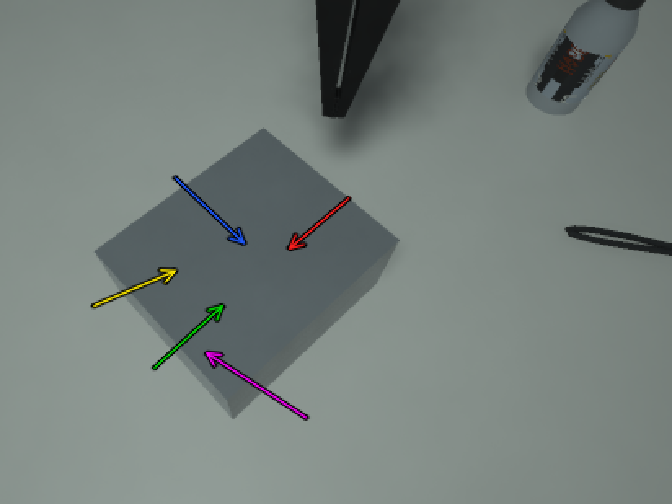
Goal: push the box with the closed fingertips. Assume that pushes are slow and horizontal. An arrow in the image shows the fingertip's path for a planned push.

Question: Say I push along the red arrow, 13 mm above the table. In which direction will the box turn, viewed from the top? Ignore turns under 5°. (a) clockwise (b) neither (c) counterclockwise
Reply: b
